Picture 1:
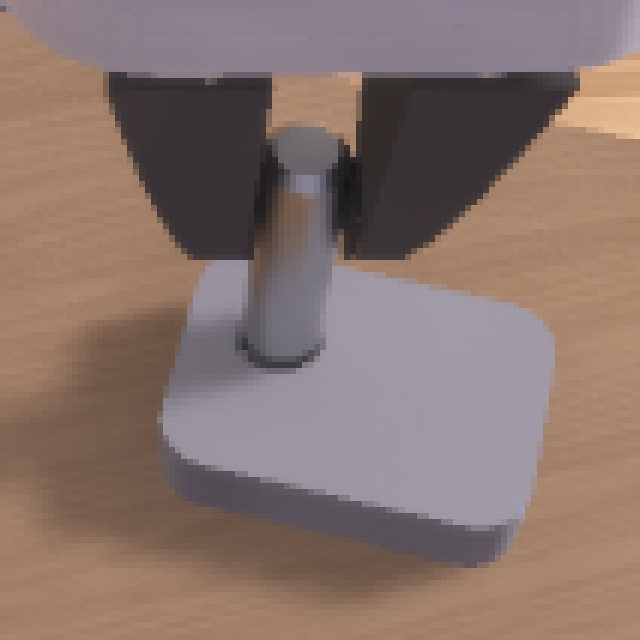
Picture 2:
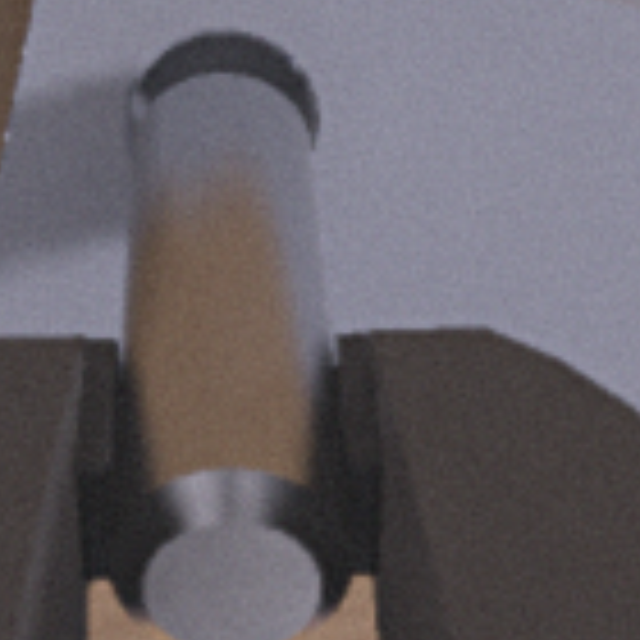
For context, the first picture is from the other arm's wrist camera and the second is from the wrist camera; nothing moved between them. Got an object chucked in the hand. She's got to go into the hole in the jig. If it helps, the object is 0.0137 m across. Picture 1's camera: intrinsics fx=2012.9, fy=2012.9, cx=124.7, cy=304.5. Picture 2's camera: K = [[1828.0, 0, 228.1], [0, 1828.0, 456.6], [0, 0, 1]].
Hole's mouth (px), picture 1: (279, 335)
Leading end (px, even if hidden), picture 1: (280, 331)
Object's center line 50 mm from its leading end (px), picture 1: (306, 155)
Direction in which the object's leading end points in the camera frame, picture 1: [-0.01, 0.53, 0.85]
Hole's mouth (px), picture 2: (220, 122)
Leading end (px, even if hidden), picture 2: (221, 144)
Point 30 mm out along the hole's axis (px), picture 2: (224, 325)
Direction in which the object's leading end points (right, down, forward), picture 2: [-0.01, -0.61, 0.79]
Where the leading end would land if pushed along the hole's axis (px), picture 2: (221, 130)
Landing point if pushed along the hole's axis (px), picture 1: (279, 338)
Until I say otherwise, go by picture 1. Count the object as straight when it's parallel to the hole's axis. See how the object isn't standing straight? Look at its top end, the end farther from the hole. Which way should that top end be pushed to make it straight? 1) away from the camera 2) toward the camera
1
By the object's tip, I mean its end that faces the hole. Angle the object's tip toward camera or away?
toward
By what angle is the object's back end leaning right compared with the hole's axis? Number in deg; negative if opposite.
0.4
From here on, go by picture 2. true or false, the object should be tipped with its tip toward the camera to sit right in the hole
false
